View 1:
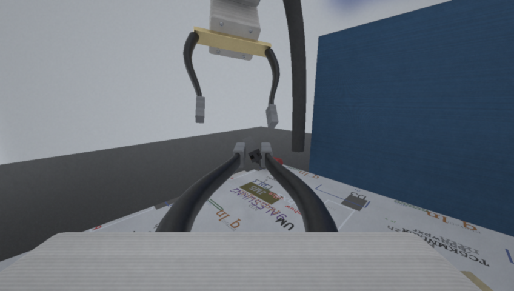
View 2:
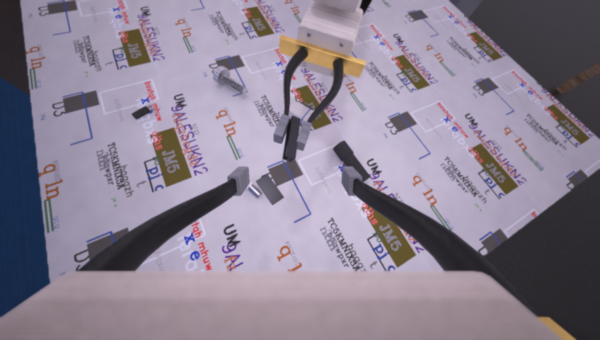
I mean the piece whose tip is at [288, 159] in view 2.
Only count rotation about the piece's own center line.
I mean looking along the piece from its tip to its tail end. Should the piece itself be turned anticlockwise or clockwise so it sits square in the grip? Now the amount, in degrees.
anticlockwise, 22 degrees
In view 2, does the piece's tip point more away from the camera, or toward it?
toward
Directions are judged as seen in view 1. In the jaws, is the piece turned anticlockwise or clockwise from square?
anticlockwise
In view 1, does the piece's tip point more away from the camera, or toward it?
away
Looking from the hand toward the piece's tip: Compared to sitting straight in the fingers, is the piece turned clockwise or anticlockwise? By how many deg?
anticlockwise, 22 degrees
